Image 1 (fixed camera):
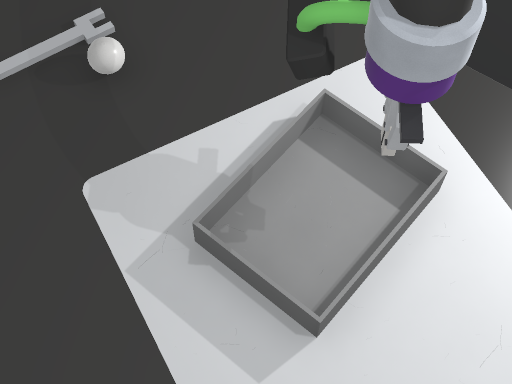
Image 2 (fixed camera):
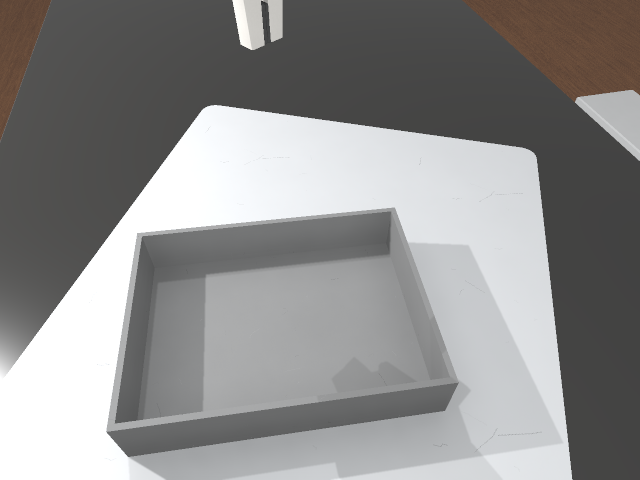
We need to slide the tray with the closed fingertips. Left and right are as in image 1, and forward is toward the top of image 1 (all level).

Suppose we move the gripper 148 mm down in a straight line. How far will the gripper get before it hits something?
All the way
